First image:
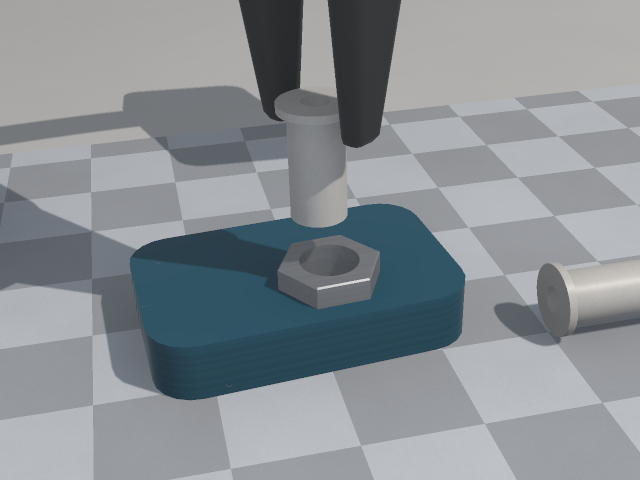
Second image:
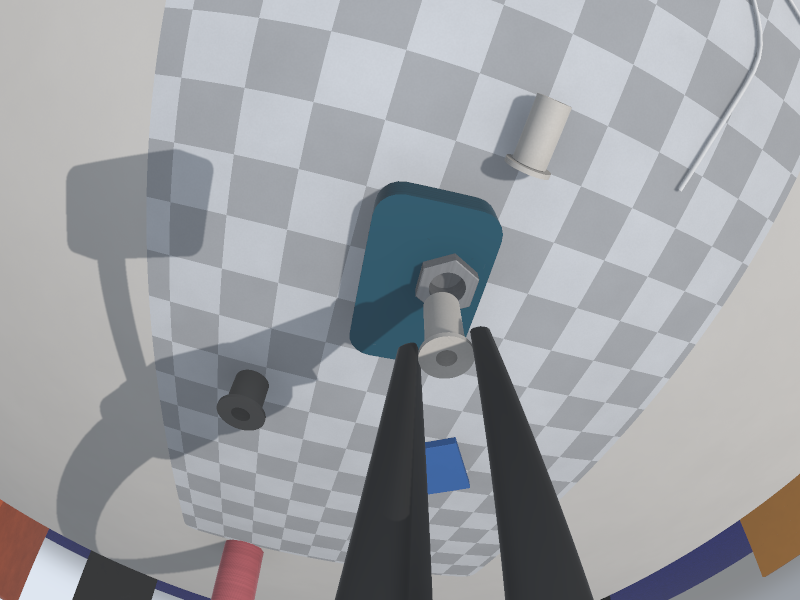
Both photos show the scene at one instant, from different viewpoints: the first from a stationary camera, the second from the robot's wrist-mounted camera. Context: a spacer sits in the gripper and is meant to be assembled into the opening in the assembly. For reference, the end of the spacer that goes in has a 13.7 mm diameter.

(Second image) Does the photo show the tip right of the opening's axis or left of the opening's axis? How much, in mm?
Left, 3.1 mm
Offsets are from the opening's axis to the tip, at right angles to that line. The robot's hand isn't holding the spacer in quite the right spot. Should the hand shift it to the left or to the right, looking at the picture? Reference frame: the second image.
It should shift it to the right.
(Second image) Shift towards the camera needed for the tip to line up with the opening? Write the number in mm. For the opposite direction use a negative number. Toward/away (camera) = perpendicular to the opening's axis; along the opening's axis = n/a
0.3
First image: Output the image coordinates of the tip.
(319, 213)
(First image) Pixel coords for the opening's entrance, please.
(329, 259)
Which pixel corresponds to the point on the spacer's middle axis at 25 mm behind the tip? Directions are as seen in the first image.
(316, 116)
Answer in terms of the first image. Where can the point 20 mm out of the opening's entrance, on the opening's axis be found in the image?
(327, 186)
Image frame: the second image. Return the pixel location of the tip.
(441, 307)
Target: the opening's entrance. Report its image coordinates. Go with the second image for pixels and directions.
(447, 288)
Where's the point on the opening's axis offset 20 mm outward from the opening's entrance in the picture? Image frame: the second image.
(451, 318)
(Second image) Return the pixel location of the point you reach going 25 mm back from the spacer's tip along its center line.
(445, 351)
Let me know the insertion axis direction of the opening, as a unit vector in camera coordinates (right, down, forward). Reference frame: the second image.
[0.02, -0.57, 0.82]
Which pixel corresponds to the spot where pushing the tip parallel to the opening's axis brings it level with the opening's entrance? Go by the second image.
(439, 290)
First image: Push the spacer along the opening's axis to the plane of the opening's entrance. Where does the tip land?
(320, 255)
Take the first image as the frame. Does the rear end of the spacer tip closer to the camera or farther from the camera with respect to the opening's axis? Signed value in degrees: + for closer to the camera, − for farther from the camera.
0
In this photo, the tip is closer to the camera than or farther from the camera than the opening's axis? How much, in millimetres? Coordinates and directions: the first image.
Farther, 2.3 mm
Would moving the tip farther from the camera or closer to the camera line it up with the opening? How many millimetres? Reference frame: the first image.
Closer, 2.3 mm
